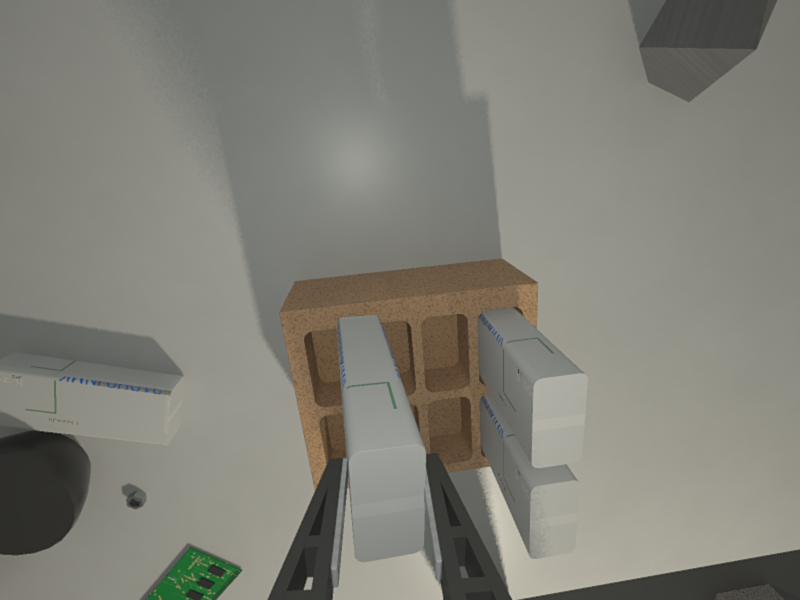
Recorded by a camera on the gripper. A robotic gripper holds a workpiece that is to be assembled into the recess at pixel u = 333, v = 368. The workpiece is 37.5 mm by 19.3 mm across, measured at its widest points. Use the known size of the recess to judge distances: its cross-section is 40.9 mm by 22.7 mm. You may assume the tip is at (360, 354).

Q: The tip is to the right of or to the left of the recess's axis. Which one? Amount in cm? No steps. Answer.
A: right, 1.20 cm

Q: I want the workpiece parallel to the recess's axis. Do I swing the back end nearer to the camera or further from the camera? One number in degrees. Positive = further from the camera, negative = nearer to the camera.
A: -1.1

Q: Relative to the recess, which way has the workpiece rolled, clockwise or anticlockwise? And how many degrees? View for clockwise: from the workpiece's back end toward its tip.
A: clockwise, 4.5°

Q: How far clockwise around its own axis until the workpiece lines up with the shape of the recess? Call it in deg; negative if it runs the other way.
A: -4.5

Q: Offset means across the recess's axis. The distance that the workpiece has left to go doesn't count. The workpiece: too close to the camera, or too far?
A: Too close

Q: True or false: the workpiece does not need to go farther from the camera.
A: False

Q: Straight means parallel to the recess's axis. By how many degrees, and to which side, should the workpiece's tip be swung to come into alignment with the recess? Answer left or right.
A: 4.5 degrees, right

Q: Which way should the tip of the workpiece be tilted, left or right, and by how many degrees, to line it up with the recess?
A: Right, 4.5 degrees
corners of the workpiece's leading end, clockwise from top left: (336, 317), (380, 314), (382, 387), (341, 392)
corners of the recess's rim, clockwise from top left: (302, 332), (351, 326), (362, 402), (316, 408)
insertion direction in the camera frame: [-0.12, -0.33, 0.94]
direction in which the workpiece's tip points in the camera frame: [-0.19, -0.35, 0.92]
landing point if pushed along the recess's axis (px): (360, 347)
